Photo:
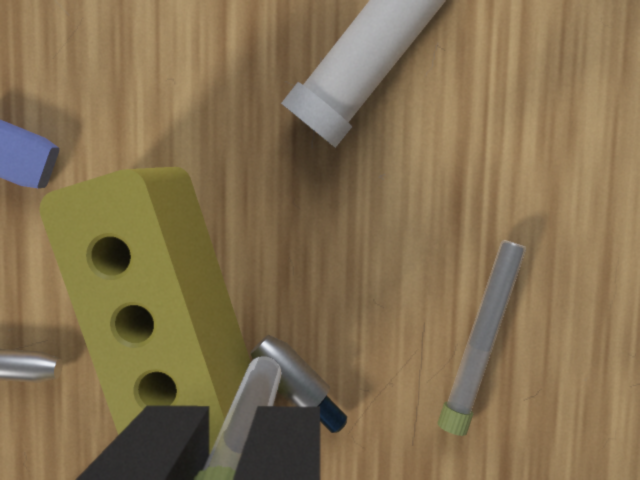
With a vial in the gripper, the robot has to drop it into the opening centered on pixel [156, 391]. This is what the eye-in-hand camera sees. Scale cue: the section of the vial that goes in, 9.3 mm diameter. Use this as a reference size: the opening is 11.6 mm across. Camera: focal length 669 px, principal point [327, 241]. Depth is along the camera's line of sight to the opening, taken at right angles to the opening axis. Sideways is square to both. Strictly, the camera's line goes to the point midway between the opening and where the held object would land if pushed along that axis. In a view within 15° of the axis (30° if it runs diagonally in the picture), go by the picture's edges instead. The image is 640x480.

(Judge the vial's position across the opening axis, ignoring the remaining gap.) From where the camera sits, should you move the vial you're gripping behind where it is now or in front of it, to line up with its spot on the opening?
Behind
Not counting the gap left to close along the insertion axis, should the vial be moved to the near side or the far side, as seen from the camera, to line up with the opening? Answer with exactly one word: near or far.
far
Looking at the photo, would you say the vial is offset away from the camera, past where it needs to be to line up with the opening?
No
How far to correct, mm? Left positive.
23.7 mm
